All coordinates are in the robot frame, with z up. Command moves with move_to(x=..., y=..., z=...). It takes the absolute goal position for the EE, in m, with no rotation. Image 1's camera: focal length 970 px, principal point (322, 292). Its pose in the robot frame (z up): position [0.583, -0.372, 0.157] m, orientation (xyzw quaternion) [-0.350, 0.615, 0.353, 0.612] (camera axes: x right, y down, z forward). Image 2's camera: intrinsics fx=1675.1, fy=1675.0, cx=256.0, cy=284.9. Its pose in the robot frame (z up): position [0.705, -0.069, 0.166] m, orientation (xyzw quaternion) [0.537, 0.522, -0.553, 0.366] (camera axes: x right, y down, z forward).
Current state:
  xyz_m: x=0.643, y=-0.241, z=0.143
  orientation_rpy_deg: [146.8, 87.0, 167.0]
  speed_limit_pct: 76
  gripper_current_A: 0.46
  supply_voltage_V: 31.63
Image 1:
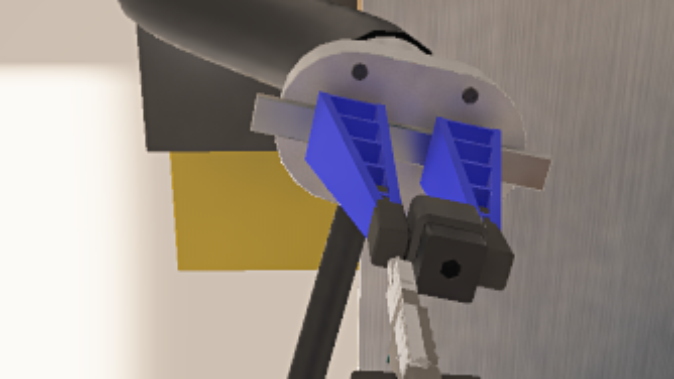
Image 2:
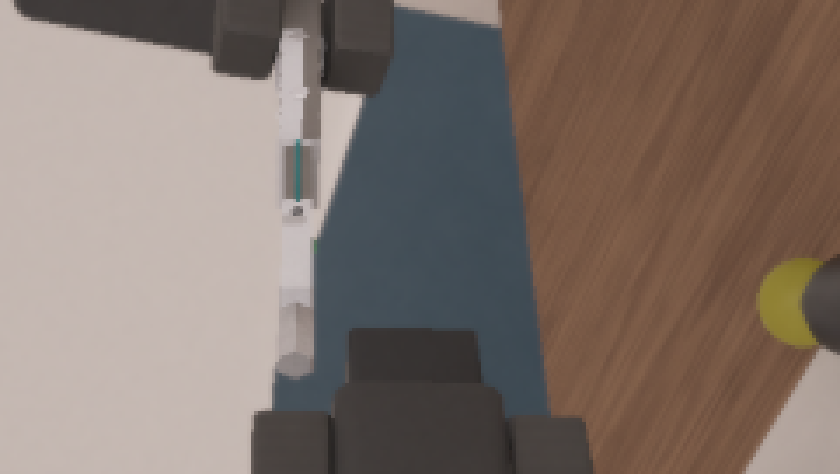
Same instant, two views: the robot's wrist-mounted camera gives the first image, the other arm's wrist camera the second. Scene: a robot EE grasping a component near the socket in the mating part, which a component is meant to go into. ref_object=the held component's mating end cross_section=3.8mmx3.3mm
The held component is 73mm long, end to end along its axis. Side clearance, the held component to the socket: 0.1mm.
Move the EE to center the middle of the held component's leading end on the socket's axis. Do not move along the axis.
move_to(x=0.642, y=-0.240, z=0.133)
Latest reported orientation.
[146.8, 87.0, 167.0]
